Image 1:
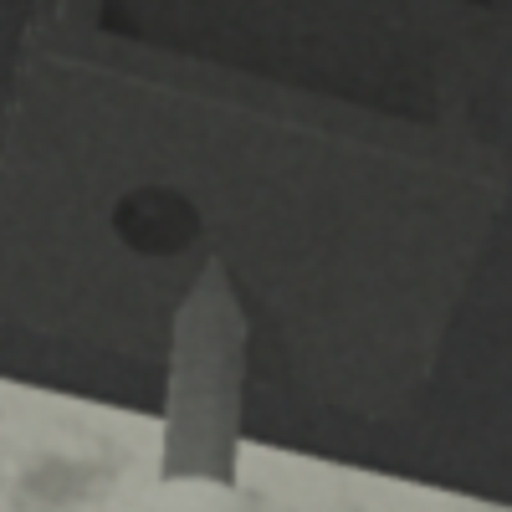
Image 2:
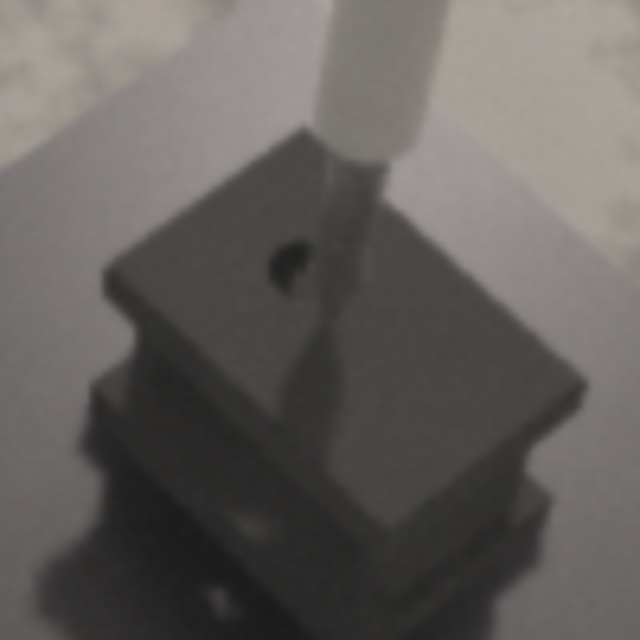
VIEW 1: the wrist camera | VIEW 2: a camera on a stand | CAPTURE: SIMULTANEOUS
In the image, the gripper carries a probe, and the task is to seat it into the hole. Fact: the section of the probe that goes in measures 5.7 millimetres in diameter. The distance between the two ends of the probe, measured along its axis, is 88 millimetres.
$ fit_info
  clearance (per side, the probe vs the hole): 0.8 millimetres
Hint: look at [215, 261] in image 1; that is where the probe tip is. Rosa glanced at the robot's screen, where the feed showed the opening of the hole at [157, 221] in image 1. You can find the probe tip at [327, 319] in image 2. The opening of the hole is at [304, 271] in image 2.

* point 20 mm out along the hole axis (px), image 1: [140, 373]
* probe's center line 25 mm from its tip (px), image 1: [199, 455]
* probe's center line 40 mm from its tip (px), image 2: [377, 74]
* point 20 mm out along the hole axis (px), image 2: [326, 152]
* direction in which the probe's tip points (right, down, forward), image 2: [0.00, 0.59, 0.80]
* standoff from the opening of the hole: 0 mm
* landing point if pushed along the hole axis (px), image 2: [327, 320]
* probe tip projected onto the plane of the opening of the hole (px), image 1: [215, 260]
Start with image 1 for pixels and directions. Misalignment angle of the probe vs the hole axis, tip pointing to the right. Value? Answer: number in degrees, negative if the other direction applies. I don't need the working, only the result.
0
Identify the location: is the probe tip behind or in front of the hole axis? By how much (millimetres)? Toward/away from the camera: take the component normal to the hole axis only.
behind, 3 mm
